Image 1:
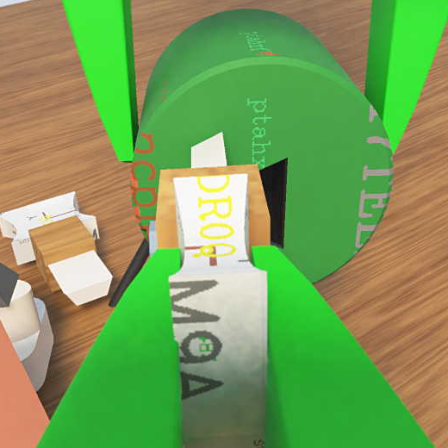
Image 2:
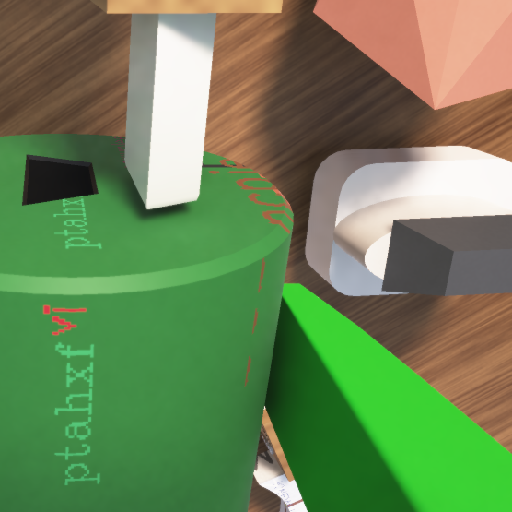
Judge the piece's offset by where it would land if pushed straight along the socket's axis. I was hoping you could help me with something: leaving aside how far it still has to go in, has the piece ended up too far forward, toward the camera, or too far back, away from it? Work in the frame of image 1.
forward

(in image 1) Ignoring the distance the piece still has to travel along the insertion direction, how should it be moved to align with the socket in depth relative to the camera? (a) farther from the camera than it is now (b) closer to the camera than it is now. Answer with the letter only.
a

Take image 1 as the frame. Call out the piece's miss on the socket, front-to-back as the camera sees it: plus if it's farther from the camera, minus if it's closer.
-11 mm

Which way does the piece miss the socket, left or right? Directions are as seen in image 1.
left

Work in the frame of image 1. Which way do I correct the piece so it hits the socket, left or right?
right

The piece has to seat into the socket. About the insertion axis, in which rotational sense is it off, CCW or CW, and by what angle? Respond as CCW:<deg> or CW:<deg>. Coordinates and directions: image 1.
CCW:2

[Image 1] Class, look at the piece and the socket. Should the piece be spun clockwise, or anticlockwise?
clockwise
